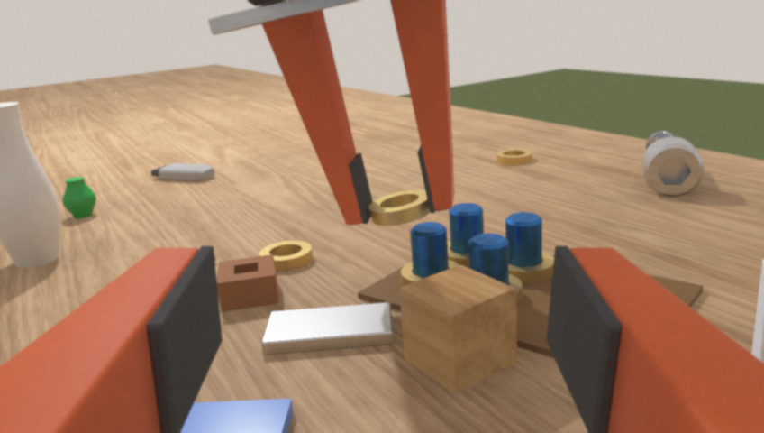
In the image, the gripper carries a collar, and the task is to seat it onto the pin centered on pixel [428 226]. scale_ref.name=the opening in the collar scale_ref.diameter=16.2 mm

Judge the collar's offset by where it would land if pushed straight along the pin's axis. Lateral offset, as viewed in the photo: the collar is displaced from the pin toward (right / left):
Left
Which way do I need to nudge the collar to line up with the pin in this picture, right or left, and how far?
Right, 10.2 mm
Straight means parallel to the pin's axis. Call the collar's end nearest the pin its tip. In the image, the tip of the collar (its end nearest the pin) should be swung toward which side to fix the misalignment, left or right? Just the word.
left
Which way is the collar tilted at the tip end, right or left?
Right
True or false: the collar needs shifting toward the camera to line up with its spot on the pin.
False
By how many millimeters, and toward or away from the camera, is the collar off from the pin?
2.8 mm toward the camera.
